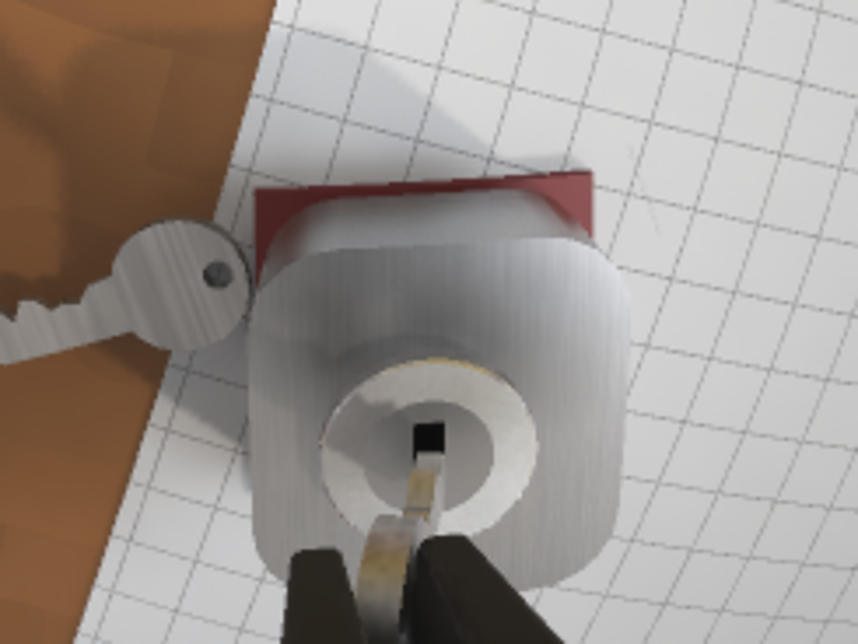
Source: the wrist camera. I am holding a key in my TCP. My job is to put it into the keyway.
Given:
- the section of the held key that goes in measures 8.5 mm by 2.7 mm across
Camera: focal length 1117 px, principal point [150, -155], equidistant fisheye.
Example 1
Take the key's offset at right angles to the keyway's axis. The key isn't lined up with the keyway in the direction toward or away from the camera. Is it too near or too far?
Too far
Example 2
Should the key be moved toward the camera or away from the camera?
toward the camera
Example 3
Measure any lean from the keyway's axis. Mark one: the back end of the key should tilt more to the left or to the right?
right
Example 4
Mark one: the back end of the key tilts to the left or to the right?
left
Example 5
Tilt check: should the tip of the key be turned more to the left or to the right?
left
